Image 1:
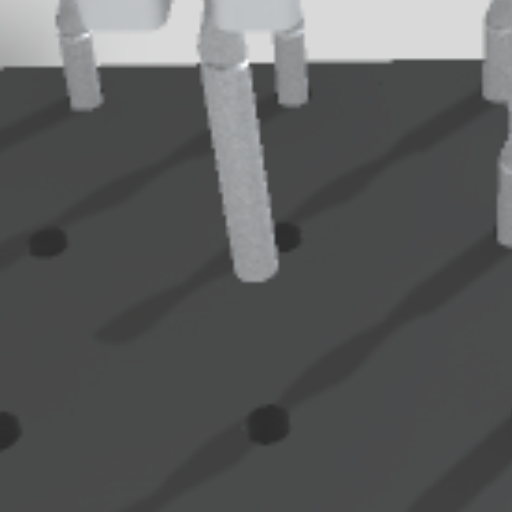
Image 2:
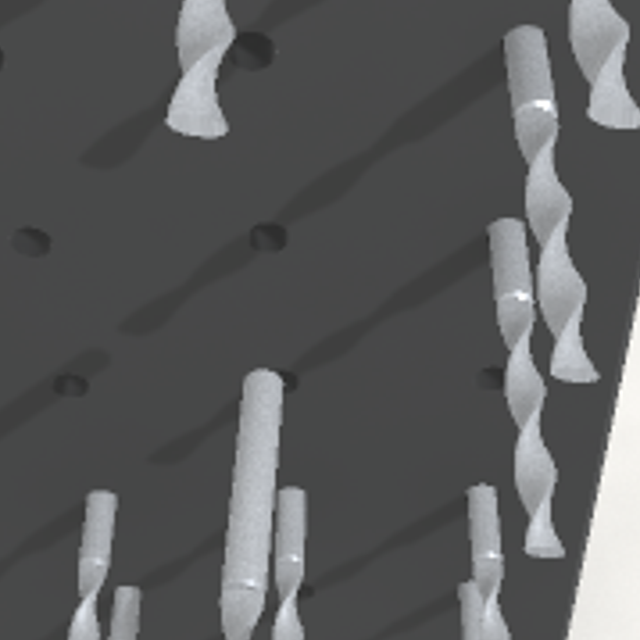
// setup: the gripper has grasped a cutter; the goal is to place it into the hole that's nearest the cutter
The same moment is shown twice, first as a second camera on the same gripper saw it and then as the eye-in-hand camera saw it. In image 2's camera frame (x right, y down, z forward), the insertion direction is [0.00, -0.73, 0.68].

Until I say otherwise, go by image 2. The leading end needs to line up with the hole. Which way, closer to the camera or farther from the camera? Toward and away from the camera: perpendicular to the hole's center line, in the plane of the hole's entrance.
Farther
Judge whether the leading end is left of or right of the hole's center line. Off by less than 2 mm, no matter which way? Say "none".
none
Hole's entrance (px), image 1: (267, 424)
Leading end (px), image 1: (257, 270)
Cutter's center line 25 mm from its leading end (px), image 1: (222, 54)
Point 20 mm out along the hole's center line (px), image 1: (253, 284)
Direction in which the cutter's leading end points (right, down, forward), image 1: [0.04, 0.82, 0.58]
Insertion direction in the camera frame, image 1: [-0.01, 0.81, 0.58]
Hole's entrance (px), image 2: (268, 237)
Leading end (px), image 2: (264, 379)
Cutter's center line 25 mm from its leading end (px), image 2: (242, 597)
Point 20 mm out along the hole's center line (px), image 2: (262, 377)
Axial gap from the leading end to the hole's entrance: 21 mm
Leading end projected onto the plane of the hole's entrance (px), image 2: (270, 232)
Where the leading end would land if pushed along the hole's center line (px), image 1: (271, 417)
